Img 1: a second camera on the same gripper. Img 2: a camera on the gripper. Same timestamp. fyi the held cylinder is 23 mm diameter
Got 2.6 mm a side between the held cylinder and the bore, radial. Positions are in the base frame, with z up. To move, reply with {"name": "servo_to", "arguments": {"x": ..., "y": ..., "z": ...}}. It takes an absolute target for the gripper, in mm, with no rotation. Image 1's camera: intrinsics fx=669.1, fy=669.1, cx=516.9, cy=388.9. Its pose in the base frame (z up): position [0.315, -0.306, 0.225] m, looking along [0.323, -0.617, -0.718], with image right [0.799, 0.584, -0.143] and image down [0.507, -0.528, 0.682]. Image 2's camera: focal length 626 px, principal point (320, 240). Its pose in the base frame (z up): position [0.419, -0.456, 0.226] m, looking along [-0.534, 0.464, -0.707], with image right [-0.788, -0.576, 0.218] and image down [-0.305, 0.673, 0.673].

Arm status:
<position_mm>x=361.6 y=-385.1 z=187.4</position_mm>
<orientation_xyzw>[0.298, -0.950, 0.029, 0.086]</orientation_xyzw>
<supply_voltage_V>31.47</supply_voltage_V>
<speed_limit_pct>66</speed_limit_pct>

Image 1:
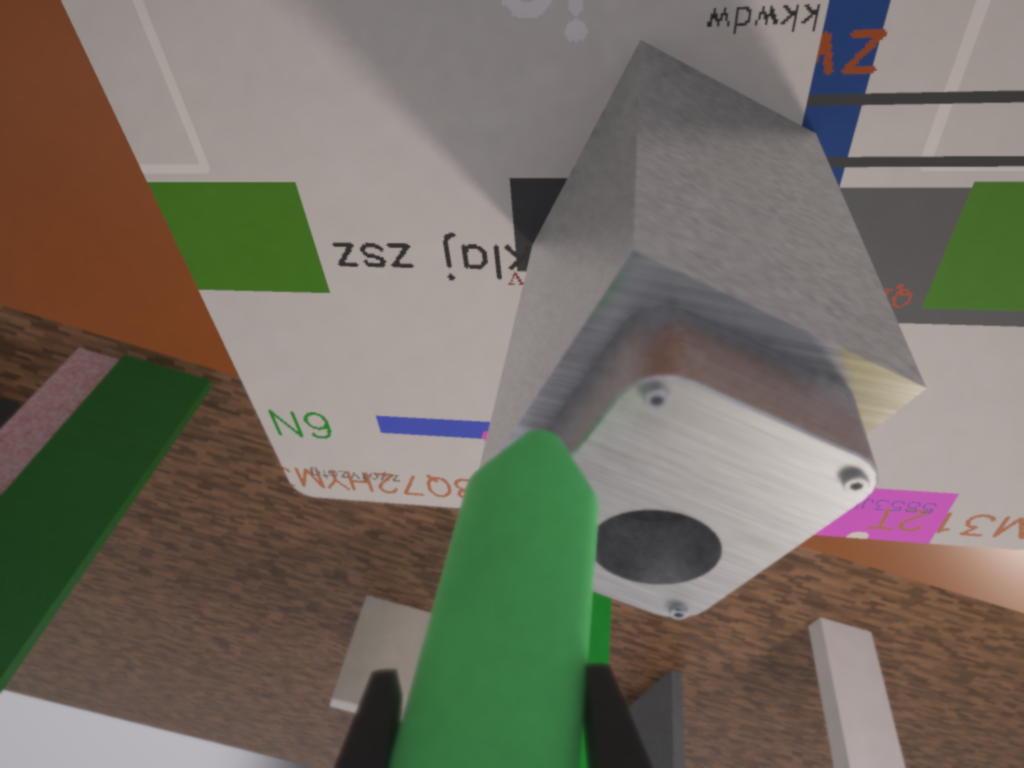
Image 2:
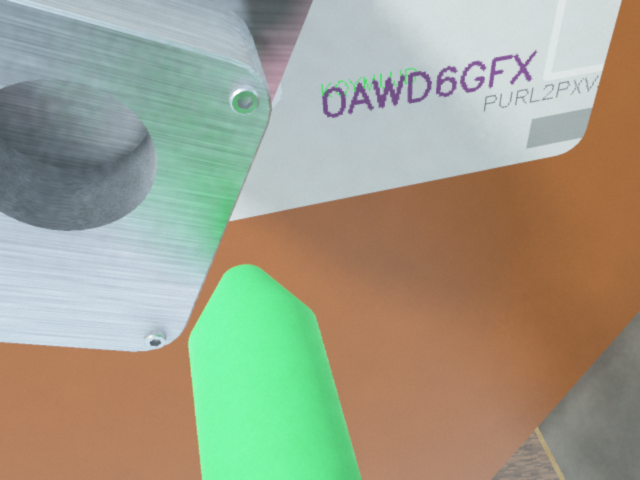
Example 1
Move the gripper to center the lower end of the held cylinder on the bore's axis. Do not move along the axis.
{"name": "servo_to", "arguments": {"x": 400.1, "y": -395.3, "z": 187.4}}
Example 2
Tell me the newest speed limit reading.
66%
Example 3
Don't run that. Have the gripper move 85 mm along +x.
{"name": "servo_to", "arguments": {"x": 446.6, "y": -385.1, "z": 187.4}}
